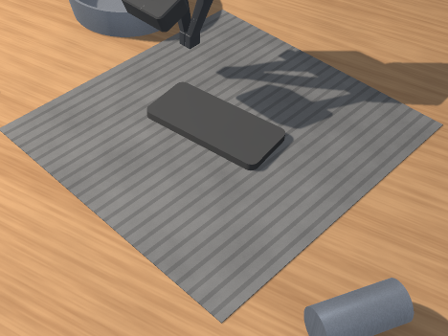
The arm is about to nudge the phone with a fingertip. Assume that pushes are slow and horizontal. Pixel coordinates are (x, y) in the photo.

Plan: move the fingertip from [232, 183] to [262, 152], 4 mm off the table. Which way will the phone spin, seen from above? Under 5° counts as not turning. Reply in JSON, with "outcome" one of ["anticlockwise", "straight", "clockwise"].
{"outcome": "anticlockwise"}
